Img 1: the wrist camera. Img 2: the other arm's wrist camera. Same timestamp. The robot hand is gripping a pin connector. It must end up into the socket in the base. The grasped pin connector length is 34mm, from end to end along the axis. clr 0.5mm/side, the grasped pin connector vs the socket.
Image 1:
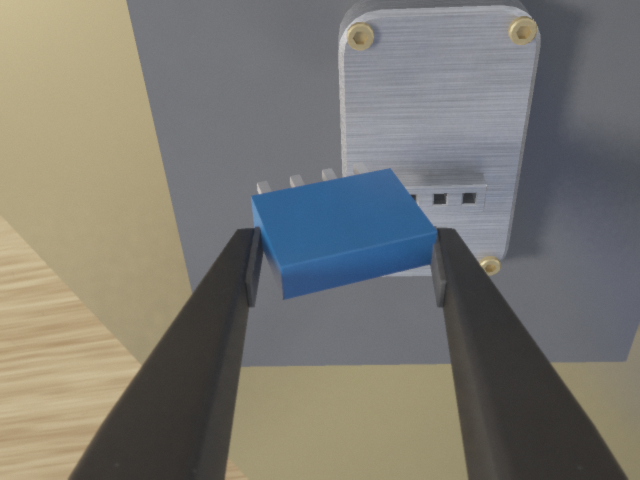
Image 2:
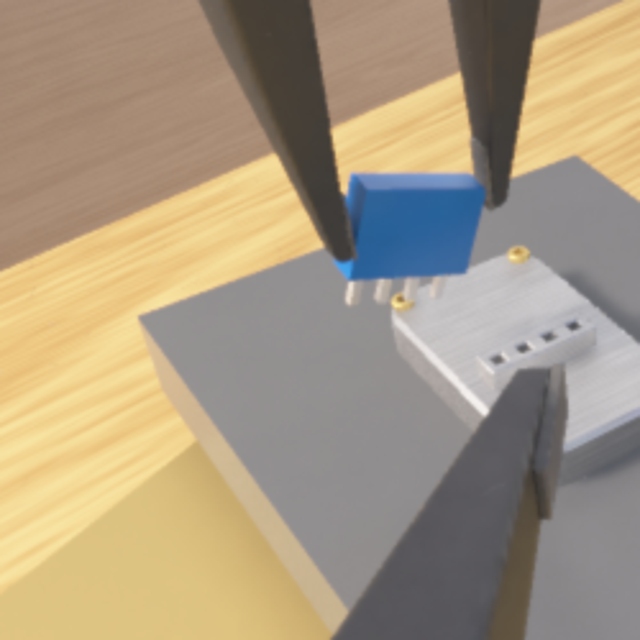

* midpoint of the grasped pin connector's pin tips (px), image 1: [310, 176]
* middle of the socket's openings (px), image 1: [425, 200]
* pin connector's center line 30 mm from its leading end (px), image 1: [354, 253]
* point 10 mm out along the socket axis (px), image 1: [429, 221]
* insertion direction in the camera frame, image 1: [0.02, -0.60, 0.80]
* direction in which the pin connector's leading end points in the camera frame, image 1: [-0.32, -0.60, 0.74]
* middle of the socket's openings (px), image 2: [536, 341]
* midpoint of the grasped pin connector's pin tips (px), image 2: [394, 299]
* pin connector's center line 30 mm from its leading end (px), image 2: [417, 195]
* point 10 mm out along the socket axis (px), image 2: [534, 311]
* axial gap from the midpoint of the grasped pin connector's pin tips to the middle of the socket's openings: 16.4 mm
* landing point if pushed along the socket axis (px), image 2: [403, 348]
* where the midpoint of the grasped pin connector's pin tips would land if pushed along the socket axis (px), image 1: [313, 143]

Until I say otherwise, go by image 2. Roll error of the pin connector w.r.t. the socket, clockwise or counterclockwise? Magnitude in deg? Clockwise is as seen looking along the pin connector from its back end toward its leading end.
clockwise, 1 deg

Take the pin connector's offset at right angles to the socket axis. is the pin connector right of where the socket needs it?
no

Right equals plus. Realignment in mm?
35.2 mm

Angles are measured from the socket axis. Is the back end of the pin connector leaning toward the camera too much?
No

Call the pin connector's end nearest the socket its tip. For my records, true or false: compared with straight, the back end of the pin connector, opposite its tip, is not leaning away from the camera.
False

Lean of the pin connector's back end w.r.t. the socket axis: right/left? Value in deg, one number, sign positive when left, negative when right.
-19
